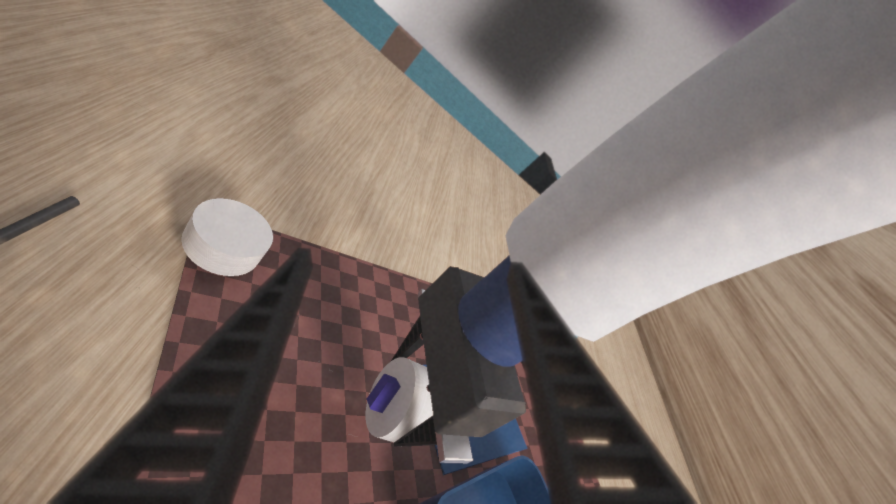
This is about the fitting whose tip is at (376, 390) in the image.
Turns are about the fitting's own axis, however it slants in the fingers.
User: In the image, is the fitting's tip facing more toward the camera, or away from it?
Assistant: toward
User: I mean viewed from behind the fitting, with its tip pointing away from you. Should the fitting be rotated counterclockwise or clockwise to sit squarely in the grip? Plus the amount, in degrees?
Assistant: counterclockwise, 30.6 degrees
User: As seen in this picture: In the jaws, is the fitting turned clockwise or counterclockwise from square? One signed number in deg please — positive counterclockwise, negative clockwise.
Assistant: 30.6
